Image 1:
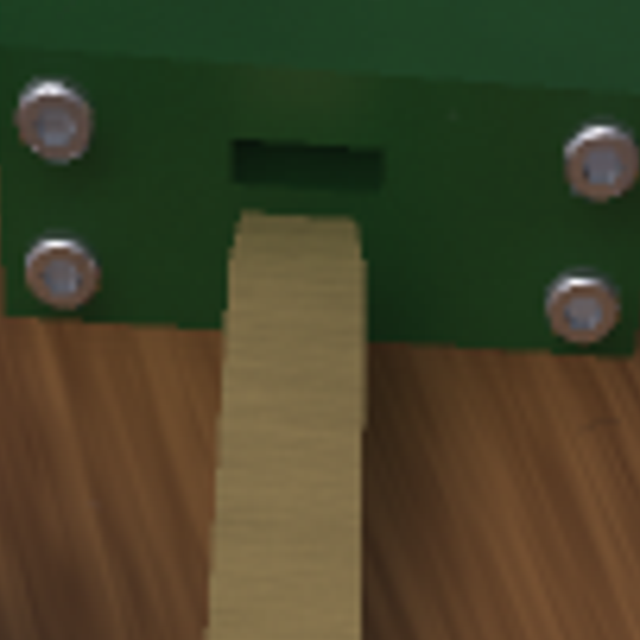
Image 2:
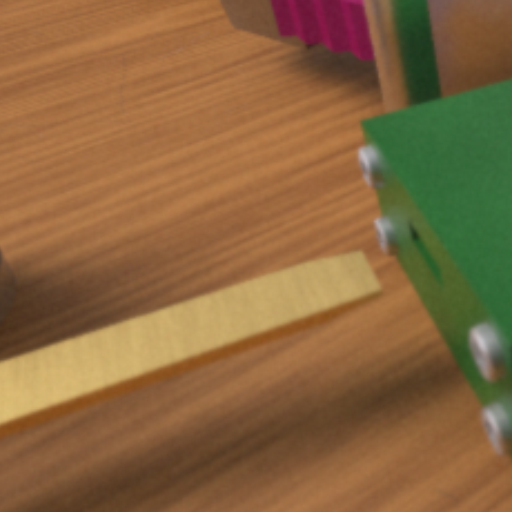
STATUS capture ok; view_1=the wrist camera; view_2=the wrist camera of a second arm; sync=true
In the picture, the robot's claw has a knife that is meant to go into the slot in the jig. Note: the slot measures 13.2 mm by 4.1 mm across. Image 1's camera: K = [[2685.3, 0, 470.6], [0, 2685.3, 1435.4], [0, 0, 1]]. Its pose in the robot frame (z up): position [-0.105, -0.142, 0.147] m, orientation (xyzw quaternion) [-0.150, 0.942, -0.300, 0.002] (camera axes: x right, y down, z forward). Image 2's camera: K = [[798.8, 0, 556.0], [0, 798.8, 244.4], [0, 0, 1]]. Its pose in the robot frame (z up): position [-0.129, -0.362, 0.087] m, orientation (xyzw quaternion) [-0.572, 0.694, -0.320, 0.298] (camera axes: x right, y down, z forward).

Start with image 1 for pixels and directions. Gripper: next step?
It's lined up and straight, so slide it straight in.
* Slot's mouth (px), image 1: [306, 167]
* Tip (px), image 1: [298, 222]
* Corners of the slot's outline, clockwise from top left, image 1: [230, 138], [384, 149], [381, 195], [230, 184]
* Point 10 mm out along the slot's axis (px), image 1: [304, 232]
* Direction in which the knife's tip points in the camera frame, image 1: [-0.02, -0.82, 0.57]
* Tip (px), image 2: [372, 272]
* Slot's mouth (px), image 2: [425, 253]
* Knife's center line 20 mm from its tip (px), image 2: [225, 322]
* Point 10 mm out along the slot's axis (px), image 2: [356, 277]
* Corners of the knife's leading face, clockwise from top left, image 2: [361, 250], [381, 288], [383, 294], [363, 256]
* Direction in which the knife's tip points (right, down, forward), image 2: [0.89, -0.32, 0.33]
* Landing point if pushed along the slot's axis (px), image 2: [424, 254]
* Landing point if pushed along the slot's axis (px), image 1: [300, 171]
